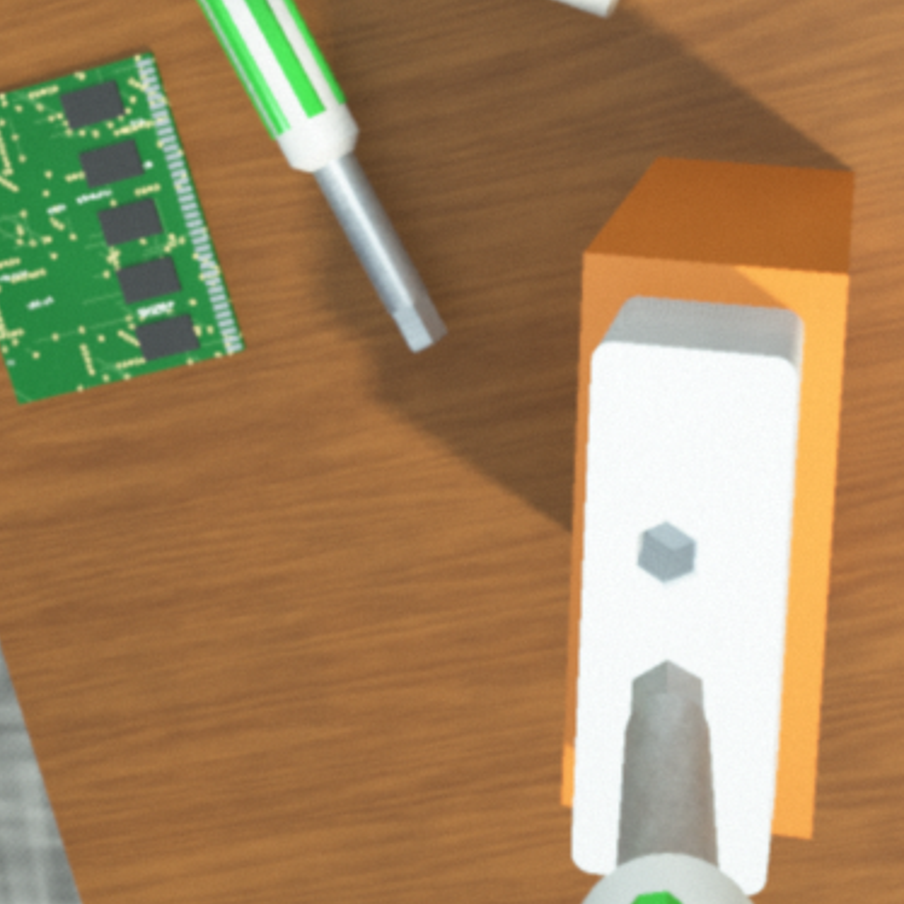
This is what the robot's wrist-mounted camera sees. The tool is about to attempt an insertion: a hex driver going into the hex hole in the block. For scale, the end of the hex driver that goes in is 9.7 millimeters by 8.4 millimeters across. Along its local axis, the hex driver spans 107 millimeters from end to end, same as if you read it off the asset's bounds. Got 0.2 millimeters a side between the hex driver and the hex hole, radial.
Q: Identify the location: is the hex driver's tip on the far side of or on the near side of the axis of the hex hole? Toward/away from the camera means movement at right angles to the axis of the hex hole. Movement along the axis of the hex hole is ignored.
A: near side

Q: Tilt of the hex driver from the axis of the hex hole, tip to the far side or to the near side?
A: far side

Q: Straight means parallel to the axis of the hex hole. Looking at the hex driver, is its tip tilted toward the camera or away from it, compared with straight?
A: away

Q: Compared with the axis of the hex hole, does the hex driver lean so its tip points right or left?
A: left

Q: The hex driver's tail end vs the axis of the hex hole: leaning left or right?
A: right

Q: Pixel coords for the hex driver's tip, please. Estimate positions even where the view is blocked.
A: (667, 697)

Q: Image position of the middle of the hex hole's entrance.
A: (664, 554)

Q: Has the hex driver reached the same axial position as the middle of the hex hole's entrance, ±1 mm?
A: no

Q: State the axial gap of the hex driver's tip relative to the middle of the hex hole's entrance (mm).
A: 43 mm

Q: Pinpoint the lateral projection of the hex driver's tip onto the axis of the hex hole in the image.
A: (612, 721)

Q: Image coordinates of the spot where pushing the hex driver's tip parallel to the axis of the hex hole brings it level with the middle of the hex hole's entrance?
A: (708, 533)
